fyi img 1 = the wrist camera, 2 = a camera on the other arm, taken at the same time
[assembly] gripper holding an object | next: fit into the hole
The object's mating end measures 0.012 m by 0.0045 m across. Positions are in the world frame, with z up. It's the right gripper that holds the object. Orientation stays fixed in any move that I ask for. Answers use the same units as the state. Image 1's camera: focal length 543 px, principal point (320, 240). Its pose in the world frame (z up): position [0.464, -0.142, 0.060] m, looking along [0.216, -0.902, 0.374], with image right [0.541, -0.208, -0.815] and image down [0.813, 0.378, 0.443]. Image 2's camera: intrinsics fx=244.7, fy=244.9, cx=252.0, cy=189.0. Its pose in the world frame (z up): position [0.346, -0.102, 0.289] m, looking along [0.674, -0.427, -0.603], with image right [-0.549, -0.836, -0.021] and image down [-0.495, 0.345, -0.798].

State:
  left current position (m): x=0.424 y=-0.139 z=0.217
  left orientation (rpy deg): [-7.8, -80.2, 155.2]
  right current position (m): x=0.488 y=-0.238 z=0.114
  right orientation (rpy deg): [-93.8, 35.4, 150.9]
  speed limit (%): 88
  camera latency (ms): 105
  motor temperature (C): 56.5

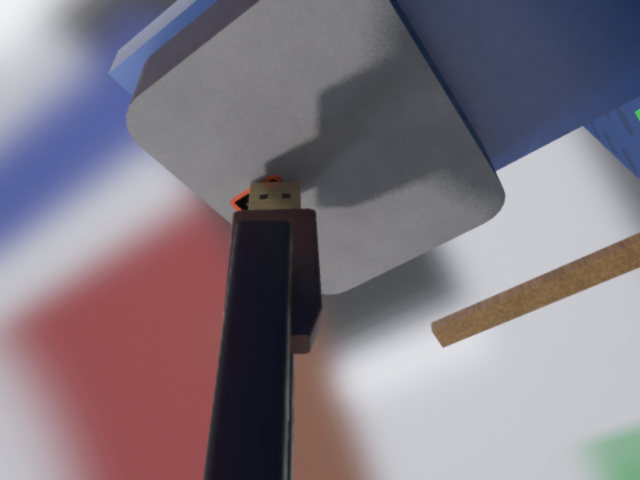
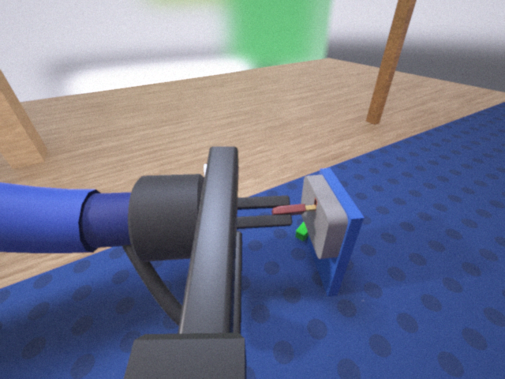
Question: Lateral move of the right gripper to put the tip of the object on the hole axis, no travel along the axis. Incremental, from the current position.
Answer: x=0.000 y=0.000 z=0.005

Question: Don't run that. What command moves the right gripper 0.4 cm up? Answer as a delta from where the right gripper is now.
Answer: x=0.000 y=0.000 z=0.004
